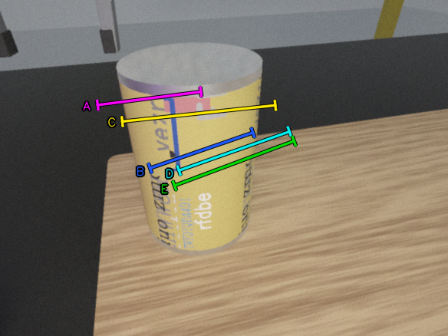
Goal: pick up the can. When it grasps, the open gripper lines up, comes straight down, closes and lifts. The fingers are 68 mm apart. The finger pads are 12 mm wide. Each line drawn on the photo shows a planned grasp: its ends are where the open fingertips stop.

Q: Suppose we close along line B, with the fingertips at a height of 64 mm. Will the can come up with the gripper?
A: No.
